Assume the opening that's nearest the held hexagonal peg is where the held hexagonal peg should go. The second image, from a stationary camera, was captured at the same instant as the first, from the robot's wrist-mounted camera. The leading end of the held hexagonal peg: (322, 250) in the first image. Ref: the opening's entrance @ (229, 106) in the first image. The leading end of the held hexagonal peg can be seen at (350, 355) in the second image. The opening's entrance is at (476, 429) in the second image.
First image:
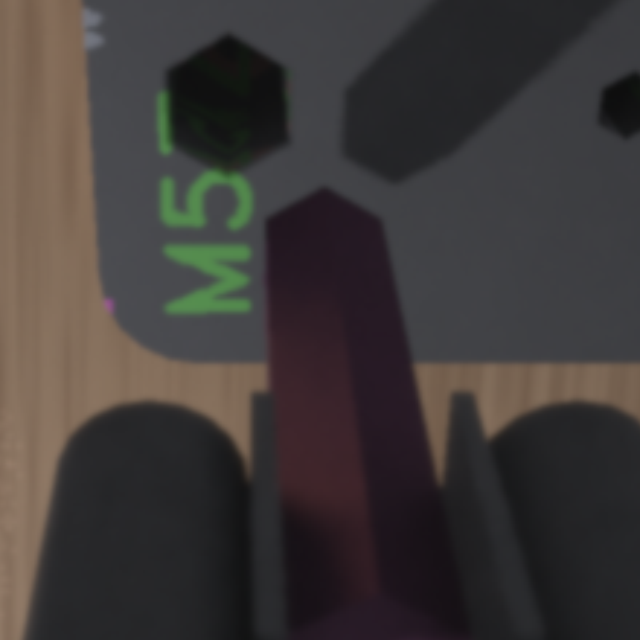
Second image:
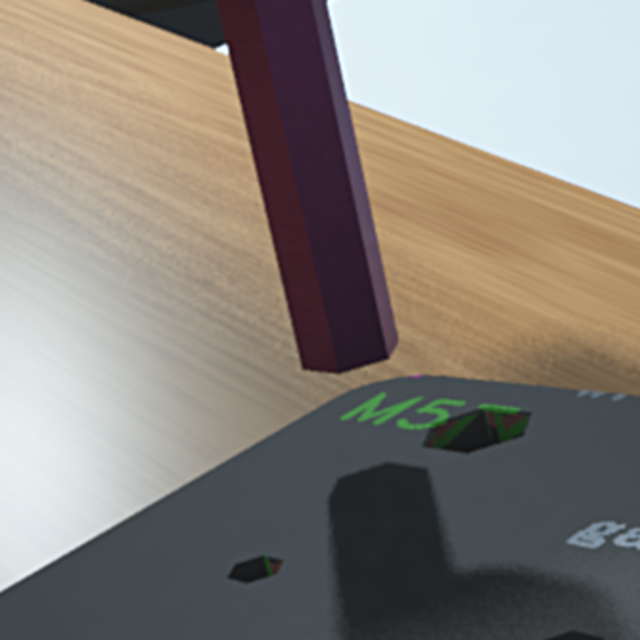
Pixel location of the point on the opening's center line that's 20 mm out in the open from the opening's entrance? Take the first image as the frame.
(229, 170)

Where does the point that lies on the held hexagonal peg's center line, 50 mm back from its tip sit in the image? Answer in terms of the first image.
(351, 503)

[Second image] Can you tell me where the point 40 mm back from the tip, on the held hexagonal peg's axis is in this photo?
(287, 71)

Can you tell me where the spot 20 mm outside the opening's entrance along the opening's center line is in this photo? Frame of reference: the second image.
(448, 294)

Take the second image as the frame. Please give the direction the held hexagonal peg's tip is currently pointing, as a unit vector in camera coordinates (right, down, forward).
[0.27, 0.91, 0.31]

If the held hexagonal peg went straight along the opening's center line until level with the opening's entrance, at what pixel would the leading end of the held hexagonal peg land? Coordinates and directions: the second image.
(372, 449)

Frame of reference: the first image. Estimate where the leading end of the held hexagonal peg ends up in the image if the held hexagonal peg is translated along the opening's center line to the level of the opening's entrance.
(315, 201)

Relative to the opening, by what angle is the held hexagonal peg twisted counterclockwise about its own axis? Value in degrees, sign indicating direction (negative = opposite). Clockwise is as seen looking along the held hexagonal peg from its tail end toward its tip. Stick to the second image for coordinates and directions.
0

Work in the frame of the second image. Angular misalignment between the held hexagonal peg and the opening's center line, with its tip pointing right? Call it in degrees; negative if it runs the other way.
0

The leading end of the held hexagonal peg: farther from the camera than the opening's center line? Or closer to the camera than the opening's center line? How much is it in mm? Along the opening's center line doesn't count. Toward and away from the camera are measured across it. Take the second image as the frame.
Farther, 1 mm

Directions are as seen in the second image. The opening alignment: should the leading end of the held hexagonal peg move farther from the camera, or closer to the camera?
Closer

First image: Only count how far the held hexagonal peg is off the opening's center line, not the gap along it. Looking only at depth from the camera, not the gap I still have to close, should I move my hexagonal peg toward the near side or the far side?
Toward the near side.

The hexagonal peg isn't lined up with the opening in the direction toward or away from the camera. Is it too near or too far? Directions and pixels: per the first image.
Too far
